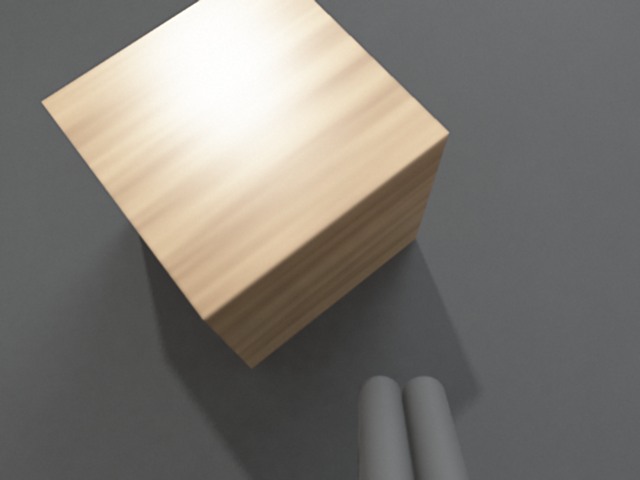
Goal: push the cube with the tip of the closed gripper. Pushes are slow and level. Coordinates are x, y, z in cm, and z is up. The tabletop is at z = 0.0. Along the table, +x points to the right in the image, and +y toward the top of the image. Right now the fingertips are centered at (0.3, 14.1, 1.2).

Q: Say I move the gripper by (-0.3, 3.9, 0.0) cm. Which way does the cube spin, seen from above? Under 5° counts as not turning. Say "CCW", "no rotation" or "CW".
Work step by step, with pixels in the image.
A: The push goes from (399, 421) to (373, 220).
In the image, it goes mostly up.
The center of mass is at (259, 181). Projected to the push's height, it's at (266, 203).
The push's line passes right of the center of mass.
Pushing up, right of the center of mass, turns it counterclockwise.
Answer: CCW
